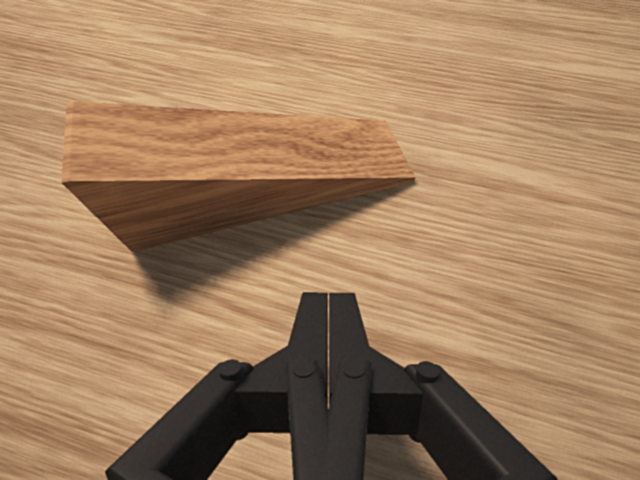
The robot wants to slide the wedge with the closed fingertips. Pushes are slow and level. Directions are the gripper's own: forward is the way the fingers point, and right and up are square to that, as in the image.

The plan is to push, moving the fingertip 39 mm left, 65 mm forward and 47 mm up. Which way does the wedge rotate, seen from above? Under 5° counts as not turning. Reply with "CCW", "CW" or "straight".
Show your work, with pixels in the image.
The push goes from (328, 309) to (230, 116).
In the image, it goes mostly up.
The center of mass is at (222, 169). Projected to the push's height, it's at (218, 158).
The push's line passes right of the center of mass.
Pushing up, right of the center of mass, turns it counterclockwise.
Answer: CCW
